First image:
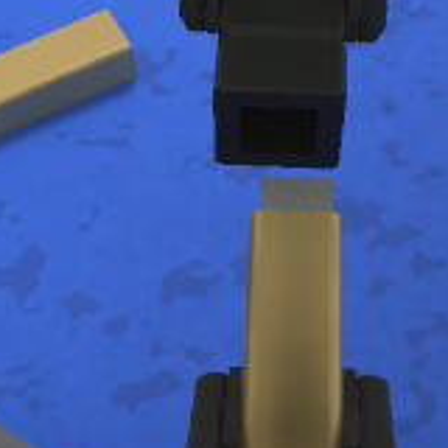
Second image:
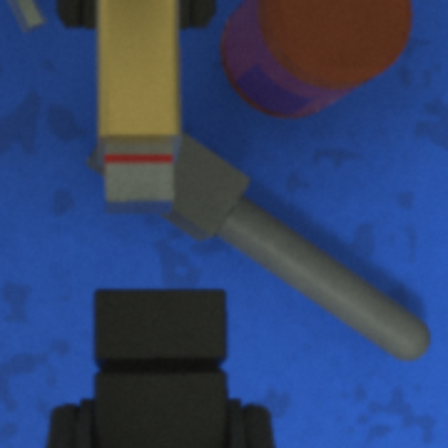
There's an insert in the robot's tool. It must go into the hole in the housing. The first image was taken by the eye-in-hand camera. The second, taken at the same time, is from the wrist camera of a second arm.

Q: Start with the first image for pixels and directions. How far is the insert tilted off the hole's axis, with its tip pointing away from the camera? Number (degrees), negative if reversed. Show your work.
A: If it were straight, the insert would be seen about 56° from end-on
It's seen about 56° from end-on
Its rear end leans 56 - 56 = 0°
So: 0
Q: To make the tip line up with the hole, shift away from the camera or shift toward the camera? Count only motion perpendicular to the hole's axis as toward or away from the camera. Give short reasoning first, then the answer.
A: The first image: tip at (296, 197), hole at (278, 131)
The second image: tip at (138, 207), hole at (158, 297)
Let g be the gap along the axis, d the offset away from the first image's camera, and s the offset to the right in the first image
s ≈ 2.4 mm
In the first image it looks 7.4 mm out along the axis: 0.8 g + 0.6 d - 0.01 s = 7.4
In the second image it looks 10.8 mm out along the axis: 0.99 g - 0.14 d = 10.8
Solving: g = 10.7 mm, d = -1.8 mm
So: Away
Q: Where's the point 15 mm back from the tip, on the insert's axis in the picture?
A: (294, 312)
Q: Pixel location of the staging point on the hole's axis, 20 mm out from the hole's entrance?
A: (272, 275)
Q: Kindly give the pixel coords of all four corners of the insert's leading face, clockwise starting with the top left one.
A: (260, 176), (332, 177), (330, 217), (261, 215)
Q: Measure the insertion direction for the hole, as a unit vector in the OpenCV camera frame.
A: [0.04, -0.81, 0.59]
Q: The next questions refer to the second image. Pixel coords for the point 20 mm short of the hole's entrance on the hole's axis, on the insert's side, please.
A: (157, 136)
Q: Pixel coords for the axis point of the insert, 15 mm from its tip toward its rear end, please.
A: (136, 88)
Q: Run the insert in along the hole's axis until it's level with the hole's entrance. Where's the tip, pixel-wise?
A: (139, 295)
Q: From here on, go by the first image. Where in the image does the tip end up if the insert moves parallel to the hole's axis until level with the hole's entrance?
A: (298, 122)
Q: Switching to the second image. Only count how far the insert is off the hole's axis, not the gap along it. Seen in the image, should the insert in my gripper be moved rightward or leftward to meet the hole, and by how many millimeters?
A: Rightward, 2.3 mm
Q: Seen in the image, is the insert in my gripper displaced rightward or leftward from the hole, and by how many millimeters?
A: Leftward, 2.3 mm
